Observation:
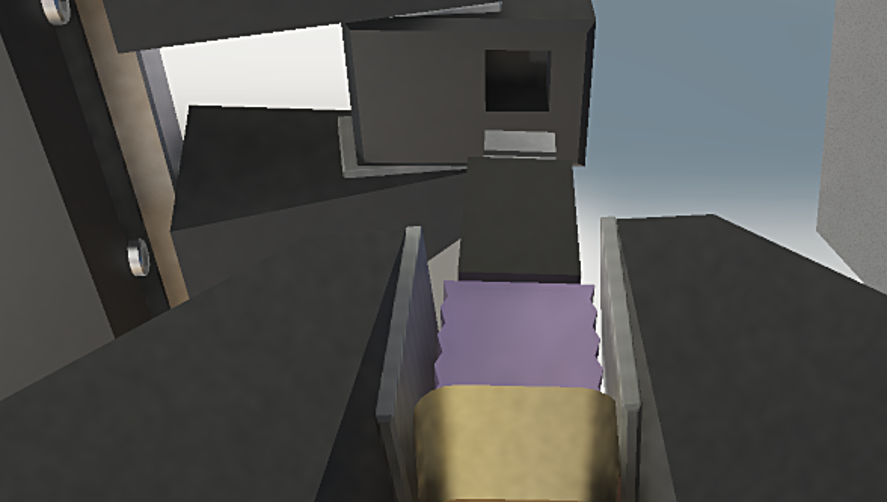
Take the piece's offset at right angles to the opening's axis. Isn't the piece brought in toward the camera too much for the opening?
Yes
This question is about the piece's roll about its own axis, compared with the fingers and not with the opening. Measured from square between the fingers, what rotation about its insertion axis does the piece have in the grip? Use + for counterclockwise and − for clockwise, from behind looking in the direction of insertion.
-5°
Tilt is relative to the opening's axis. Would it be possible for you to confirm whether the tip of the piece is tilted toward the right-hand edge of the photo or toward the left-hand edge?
It is tilted toward the right-hand edge.
